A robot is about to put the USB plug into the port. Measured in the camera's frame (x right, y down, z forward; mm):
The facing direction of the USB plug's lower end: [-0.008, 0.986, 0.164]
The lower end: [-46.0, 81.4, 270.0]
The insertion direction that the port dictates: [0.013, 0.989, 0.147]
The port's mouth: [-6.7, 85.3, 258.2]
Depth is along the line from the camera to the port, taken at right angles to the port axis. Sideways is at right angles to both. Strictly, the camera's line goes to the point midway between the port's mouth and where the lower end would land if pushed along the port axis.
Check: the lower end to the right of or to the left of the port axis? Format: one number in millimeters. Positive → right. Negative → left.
-38

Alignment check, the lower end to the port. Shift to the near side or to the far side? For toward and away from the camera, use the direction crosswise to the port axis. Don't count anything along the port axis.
near side

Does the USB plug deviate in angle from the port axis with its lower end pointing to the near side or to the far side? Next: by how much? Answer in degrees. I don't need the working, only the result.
far side, 1°

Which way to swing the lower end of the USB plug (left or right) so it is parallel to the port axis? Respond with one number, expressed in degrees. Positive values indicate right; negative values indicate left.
+1
